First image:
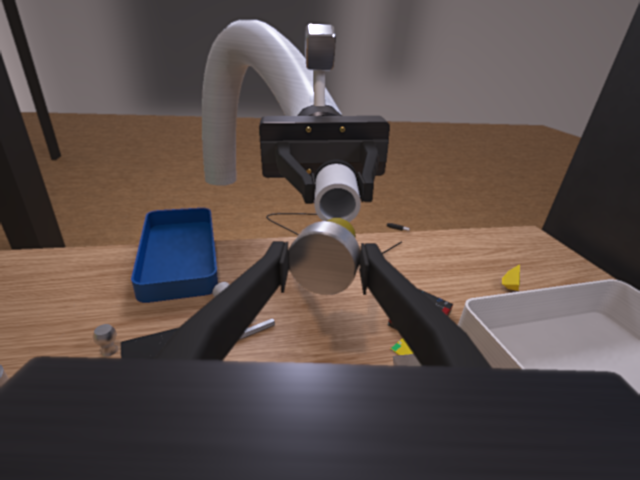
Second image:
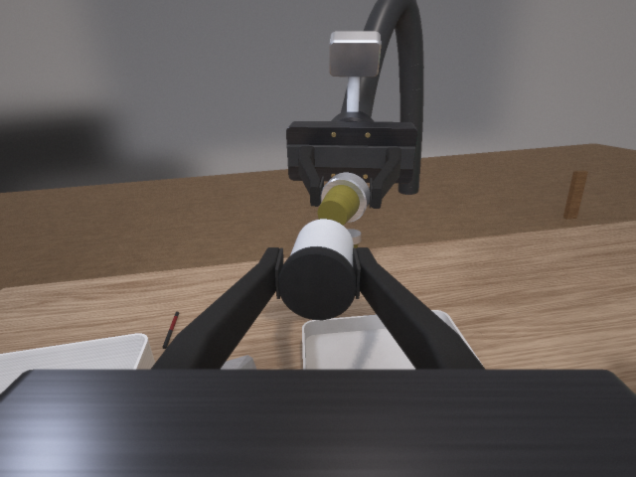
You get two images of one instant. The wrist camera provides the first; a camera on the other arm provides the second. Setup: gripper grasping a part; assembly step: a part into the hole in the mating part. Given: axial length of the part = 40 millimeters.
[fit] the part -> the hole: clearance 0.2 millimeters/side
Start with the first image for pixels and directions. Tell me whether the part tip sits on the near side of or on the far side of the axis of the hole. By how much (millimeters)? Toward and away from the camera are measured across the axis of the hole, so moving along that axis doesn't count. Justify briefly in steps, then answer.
The first image: tip at (338, 234), hole at (337, 204)
The second image: tip at (332, 215), hole at (324, 246)
Let g be the gap along the axis, d the offset away from the first image's camera, and s the offset to the right in the first image
s ≈ -1.0 mm
In the first image it looks 17.8 mm out along the axis: 0.43 g + 0.9 d = 17.8
In the second image it looks 22.3 mm out along the axis: 0.41 g - 0.91 d - 0.06 s = 22.3
Solving: g = 47.6 mm, d = -3.0 mm
=> 3.0 mm to the near side
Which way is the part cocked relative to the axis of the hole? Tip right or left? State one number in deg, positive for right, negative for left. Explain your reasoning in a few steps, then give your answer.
Tip at (338, 234)
30 mm back along its center line: (325, 256)
If it were straight, that would be at (340, 262)
The difference has a component of 13.7 px left
At about 1.88 px/mm, that's 13.7 / 1.88 = 7.3 mm
Its back end leans asin(7.3 / 30) = 14° that way, so its tip points right
=> 14
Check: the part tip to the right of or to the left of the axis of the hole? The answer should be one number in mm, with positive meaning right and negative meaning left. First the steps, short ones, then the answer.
Tip at (338, 234), hole at (337, 204)
Gap along the axis ≈ 47.6 mm
Pushed straight in, it lands at (335, 201)
Its miss has a component of 1.5 px left
Scale that way ≈ 1.39 px/mm
Offset = 1.5 / 1.39 = 1.1 mm
=> -1.1
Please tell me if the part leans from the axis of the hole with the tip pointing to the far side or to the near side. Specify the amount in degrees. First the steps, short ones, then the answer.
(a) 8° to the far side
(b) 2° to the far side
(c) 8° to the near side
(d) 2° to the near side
Tip at (338, 234)
30 mm back along its center line: (325, 256)
If it were straight, that would be at (340, 262)
The difference has a component of 6.3 px to the near side
At about 1.56 px/mm, that's 6.3 / 1.56 = 4.0 mm
Its back end leans asin(4.0 / 30) = 8° that way, so its tip points to the far side
=> a
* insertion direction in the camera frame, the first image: [0.01, -0.51, 0.86]
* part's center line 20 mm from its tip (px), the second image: (340, 204)
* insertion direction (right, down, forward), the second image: [-0.10, 0.38, -0.92]
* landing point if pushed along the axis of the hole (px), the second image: (327, 241)
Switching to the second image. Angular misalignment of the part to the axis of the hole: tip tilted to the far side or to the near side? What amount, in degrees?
9° to the far side
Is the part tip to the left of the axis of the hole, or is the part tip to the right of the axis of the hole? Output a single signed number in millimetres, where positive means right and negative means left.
0.9
